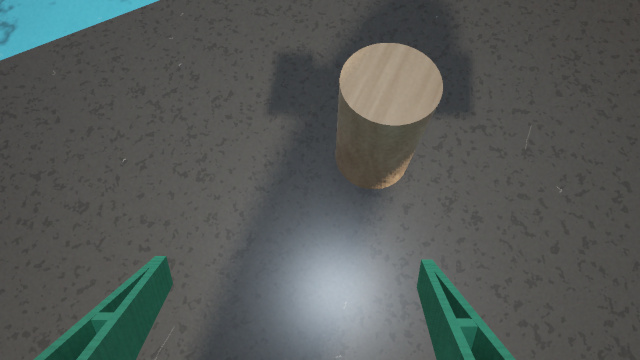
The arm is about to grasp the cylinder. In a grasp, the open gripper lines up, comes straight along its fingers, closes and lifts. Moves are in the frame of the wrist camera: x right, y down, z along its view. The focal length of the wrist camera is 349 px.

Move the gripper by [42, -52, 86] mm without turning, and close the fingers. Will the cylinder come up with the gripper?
Yes.

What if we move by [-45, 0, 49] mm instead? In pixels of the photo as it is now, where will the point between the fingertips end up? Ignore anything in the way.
[201, 243]
